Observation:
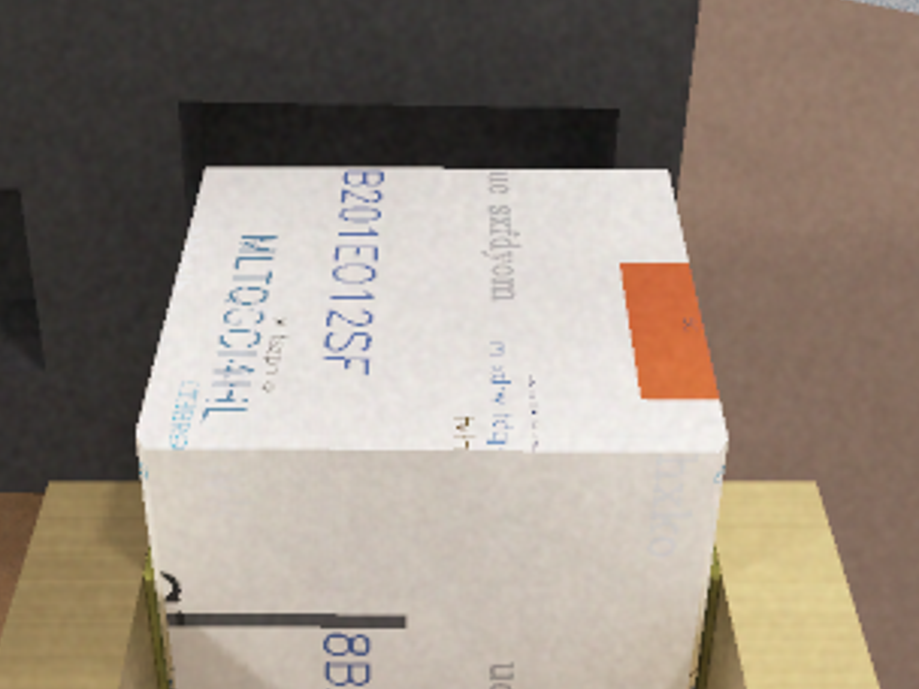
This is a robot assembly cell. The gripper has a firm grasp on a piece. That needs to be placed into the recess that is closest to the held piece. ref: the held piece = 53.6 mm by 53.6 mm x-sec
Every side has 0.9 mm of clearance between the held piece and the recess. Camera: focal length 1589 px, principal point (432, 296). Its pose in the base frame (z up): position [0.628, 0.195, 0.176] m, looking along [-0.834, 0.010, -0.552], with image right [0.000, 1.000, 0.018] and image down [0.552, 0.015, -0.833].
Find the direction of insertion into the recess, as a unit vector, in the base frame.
[-1.00, 0.00, 0.00]
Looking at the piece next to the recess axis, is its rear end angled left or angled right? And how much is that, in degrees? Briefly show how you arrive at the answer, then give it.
Leading end at (436, 350)
50 mm back along its center line: (431, 645)
If it were straight, that would be at (437, 641)
The difference has a component of 6.0 px left
At about 10.01 px/mm, that's 6.0 / 10.01 = 0.6 mm
Its rear end leans asin(0.6 / 50) = 1° that way, so its leading end points right
Answer: 1° left
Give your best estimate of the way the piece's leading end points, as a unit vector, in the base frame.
[-1.00, 0.01, 0.01]
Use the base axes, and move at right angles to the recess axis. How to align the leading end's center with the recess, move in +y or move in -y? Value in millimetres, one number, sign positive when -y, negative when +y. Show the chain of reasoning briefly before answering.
Move right ≈ -5.1 mm, along [0.00, 1.00, 0.00]
Move away from the camera ≈ 1.5 mm, along [0.00, 0.00, -1.00]
y: -5.1 × 1.0 + 1.5 × 0.0 = -5.1 mm
Answer: 5.1
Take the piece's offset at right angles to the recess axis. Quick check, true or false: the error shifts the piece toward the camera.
True
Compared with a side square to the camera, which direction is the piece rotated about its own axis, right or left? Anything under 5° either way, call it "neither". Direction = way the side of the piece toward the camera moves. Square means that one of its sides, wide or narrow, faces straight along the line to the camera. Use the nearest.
neither
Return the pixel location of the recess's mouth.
(397, 289)
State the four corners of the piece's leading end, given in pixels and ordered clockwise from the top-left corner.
(214, 169), (659, 172), (628, 507), (244, 504)
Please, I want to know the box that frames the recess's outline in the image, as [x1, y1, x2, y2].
[177, 101, 619, 452]
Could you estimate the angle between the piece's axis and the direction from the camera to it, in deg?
36
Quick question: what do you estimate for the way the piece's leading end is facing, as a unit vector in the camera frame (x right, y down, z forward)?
[0.01, -0.56, 0.83]
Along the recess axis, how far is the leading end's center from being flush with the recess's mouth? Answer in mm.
16.2 mm
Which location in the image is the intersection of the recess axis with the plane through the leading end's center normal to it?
(395, 359)
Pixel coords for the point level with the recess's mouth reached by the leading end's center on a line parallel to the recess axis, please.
(436, 280)
